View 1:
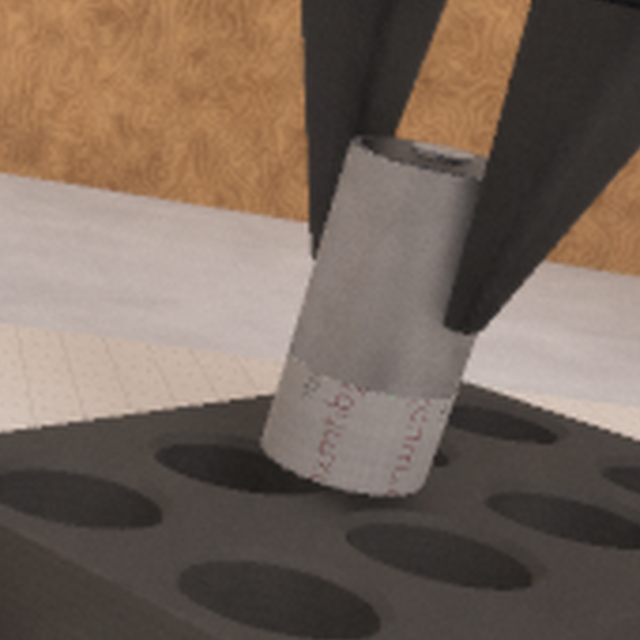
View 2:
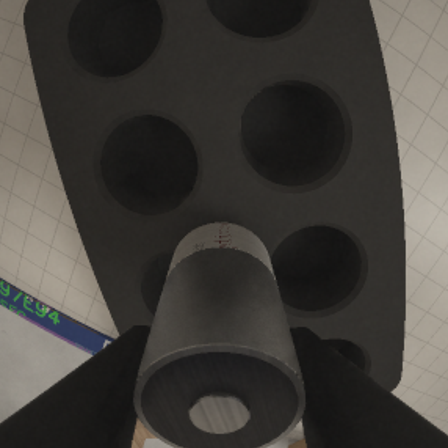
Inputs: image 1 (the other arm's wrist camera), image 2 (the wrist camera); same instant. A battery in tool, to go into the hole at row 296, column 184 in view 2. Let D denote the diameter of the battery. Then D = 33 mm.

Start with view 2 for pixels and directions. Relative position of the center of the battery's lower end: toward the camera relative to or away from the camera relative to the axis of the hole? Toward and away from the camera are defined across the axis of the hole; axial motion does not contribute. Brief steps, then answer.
View 2: leading end at (221,268), hole at (184,296)
View 1: leading end at (341,462), hole at (238,462)
Let g be the gap along the axis, d the offset away from view 2's camera, and s the offset to the right in view 2
s ≈ 9.9 mm
In view 2 it looks -12.7 mm out along the axis: 0.54 g + 0.84 d - 0.06 s = -12.7
In view 1 it looks 4.1 mm out along the axis: 0.96 g - 0.13 d - 0.25 s = 4.1
Solving: g = 4.5 mm, d = -17.3 mm
So: toward
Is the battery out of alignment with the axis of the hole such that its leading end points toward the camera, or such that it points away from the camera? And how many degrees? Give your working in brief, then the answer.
If it were straight, the battery would be seen about 27° from end-on
It's seen about 26° from end-on
Its rear end leans 27 - 26 = 1° toward the camera, so its leading end points away from the camera
So: away, 1 degree
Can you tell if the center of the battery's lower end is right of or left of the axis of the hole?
right
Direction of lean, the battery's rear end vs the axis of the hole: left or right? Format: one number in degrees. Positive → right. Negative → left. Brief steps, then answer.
Leading end at (221,268)
50 mm back along its center line: (219,372)
If it were straight, that would be at (202,372)
The difference has a component of 17.0 px right
At about 4.72 px/mm, that's 17.0 / 4.72 = 3.6 mm
Its rear end leans asin(3.6 / 50) = 4° that way, so its leading end points left
So: 4
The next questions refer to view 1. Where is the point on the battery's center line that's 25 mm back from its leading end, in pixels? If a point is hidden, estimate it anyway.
(380,344)
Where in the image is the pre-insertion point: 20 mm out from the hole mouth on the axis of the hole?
(260,368)
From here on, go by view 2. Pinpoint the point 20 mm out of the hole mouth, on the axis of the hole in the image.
(173,328)
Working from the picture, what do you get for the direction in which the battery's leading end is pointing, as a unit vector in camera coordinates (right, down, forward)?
[0.00, -0.32, 0.95]
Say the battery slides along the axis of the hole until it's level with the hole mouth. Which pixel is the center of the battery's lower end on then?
(222,263)
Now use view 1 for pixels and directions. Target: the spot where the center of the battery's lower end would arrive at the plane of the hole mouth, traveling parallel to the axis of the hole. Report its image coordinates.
(335,483)
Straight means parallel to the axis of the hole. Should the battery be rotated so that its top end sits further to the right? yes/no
no
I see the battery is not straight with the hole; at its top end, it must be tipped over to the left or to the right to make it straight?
It must be tipped to the left.
